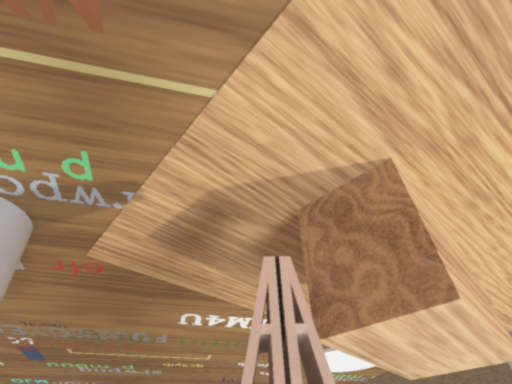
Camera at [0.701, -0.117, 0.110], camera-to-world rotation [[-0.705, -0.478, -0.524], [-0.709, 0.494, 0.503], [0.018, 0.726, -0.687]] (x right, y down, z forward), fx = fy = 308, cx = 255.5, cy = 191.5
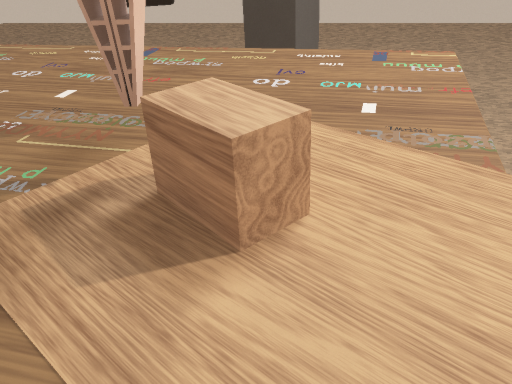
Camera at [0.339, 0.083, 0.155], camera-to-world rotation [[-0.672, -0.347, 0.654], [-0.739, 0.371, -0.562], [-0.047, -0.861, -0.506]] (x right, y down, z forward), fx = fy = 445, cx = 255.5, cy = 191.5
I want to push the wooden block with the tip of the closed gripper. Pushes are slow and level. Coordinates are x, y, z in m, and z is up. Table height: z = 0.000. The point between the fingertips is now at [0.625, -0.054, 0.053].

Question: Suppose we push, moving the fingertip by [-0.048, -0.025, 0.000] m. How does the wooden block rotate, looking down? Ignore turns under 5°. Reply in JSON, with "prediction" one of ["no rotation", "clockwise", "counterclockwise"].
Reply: {"prediction": "clockwise"}
